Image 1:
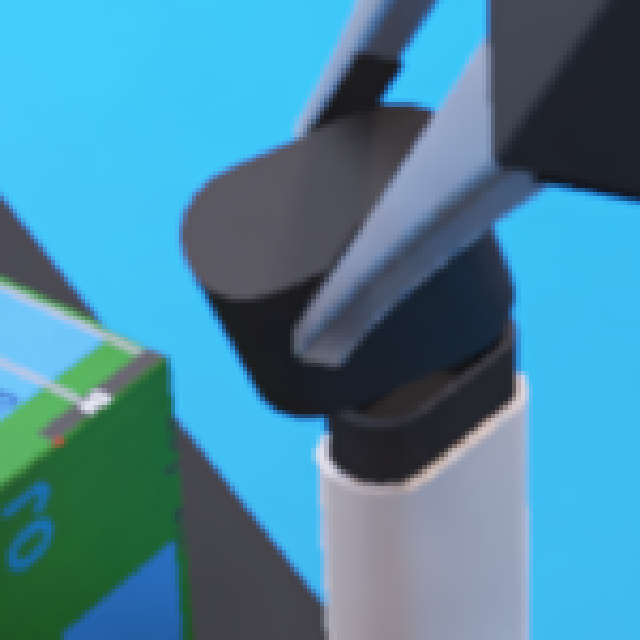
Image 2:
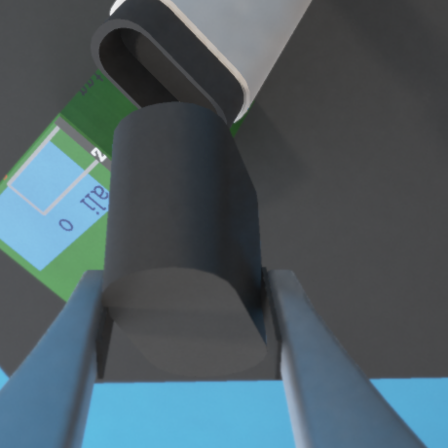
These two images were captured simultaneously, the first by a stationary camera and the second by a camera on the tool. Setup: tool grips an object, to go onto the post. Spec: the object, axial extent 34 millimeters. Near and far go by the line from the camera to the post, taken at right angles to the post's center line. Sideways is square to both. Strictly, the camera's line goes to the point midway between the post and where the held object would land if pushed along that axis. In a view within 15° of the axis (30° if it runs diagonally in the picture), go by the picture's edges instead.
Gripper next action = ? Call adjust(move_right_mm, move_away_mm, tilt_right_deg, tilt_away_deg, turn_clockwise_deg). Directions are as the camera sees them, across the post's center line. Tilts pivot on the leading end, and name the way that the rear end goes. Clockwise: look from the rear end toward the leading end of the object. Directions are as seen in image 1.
adjust(5.7, 13.1, 12, 21, -33)
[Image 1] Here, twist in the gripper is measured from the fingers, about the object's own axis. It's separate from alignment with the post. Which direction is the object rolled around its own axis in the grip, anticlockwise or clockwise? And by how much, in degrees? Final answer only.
anticlockwise, 18°
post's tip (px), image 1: [421, 359]
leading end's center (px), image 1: [381, 325]
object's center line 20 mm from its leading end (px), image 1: [346, 251]
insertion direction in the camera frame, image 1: [0.01, 0.85, 0.52]
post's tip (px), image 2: [158, 88]
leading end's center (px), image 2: [188, 171]
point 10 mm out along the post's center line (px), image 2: [139, 114]
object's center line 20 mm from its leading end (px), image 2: [188, 259]
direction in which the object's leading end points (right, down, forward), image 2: [0.00, -0.82, 0.57]
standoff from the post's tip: 16.7 mm
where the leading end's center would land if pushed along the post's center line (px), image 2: [218, 123]
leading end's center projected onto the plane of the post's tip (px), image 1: [384, 418]
